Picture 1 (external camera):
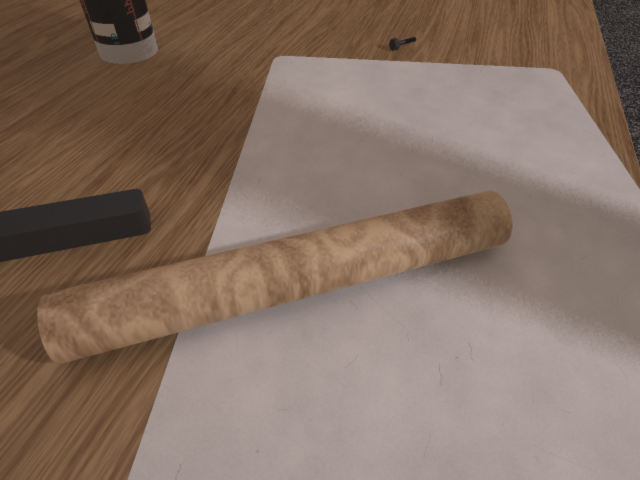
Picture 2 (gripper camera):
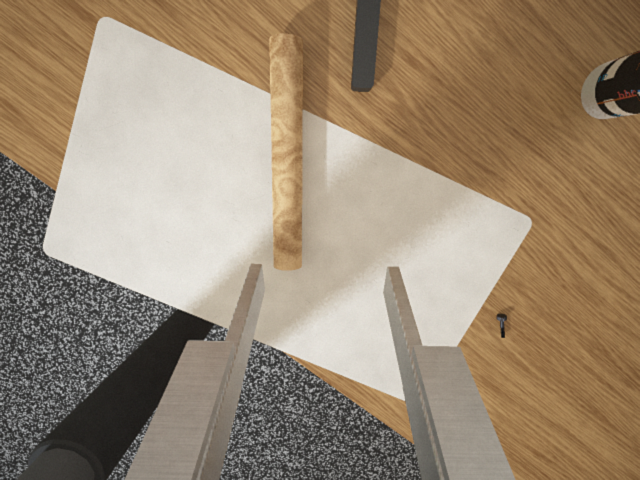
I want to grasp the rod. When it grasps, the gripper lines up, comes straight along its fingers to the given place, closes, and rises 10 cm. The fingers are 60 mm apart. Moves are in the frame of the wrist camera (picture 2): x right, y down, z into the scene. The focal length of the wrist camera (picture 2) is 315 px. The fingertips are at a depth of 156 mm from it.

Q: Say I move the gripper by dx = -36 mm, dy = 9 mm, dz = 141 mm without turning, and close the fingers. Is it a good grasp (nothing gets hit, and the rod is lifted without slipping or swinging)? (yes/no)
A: no

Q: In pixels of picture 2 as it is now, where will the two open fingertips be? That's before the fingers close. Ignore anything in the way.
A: (251, 268) and (315, 270)

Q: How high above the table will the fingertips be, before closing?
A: 26 mm
